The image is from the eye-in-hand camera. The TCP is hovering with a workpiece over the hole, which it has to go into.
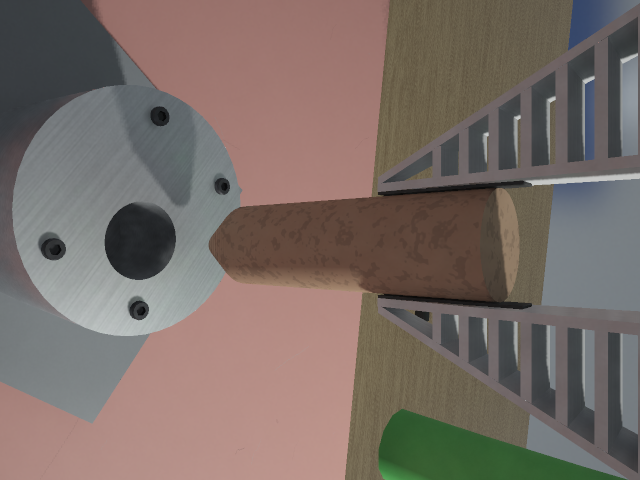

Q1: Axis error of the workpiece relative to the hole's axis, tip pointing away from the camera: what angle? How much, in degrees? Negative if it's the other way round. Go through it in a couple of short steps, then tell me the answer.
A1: Tip at (217, 245)
50 mm back along its center line: (351, 245)
If it were straight, that would be at (351, 263)
The difference has a component of 1.8 px closer to the camera
At about 2.35 px/mm, that's 1.8 / 2.35 = 0.8 mm
Its tail end leans asin(0.8 / 50) = 1° that way, so its tip points farther from the camera
So: 1

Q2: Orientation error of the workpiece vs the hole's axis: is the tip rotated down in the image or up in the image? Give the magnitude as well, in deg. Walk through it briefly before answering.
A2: Tip at (217, 245)
50 mm back along its center line: (351, 245)
If it were straight, that would be at (351, 263)
The difference has a component of 18.0 px up in the image
At about 4.12 px/mm, that's 18.0 / 4.12 = 4.4 mm
Its tail end leans asin(4.4 / 50) = 5° that way, so its tip points down in the image
So: down, 5 degrees

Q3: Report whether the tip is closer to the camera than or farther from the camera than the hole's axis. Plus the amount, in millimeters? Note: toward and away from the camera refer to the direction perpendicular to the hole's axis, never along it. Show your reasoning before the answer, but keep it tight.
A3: Tip at (217, 245), hole at (142, 240)
Gap along the axis ≈ 11.9 mm
Pushed straight in, it lands at (193, 241)
Its miss has a component of 50.7 px farther from the camera
Scale that way ≈ 2.78 px/mm
Offset = 50.7 / 2.78 = 18.2 mm
So: farther, 18.2 mm

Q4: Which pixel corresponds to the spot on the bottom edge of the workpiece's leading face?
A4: (216, 256)

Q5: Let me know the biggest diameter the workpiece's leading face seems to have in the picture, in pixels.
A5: 23 px

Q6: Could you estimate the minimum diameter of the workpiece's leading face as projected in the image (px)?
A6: 18 px

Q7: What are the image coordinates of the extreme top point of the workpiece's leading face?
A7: (218, 233)

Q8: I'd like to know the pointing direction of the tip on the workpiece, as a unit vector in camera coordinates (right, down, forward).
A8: [-0.77, 0.00, 0.64]

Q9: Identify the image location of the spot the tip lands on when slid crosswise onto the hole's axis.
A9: (166, 244)

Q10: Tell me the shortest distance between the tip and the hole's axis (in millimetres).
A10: 18.3 mm
